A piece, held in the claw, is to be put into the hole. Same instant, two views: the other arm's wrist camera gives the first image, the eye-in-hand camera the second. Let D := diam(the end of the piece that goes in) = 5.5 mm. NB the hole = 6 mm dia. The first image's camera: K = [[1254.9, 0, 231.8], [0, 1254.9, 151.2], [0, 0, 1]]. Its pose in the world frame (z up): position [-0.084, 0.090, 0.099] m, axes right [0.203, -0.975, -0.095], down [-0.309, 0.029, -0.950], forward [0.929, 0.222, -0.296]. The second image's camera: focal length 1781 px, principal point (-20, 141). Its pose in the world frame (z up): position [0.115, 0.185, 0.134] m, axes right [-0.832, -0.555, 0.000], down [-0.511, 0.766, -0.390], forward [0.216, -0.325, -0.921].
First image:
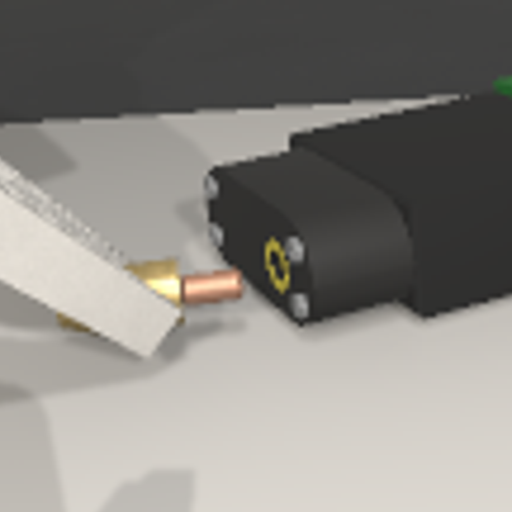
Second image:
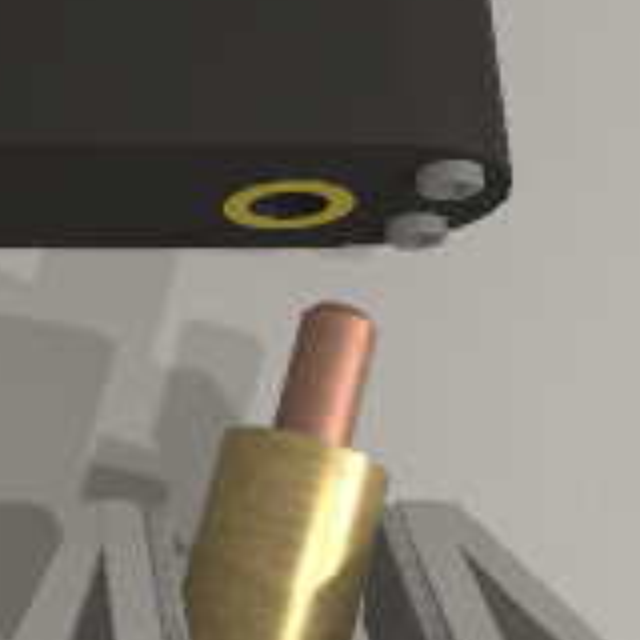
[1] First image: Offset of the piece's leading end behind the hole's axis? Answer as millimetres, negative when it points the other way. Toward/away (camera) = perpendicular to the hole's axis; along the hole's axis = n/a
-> -3.0
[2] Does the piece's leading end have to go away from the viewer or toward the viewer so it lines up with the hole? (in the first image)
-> away
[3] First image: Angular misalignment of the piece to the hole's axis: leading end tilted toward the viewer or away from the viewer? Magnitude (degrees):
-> toward, 17°
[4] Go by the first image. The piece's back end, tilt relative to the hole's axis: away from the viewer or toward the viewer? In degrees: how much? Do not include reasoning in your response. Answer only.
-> away, 17°
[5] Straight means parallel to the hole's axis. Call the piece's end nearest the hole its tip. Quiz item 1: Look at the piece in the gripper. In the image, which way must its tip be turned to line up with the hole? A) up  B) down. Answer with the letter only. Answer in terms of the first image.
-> A
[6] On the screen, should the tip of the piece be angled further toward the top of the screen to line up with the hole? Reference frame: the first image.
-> Yes
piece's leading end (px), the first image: (242, 283)
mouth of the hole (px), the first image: (277, 265)
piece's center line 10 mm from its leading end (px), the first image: (186, 290)
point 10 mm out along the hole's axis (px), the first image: (225, 278)
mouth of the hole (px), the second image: (288, 205)
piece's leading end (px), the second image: (342, 313)
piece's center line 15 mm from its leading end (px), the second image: (291, 512)
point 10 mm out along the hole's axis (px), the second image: (298, 336)
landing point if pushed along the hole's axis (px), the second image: (333, 206)
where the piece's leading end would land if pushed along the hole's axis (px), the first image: (284, 272)
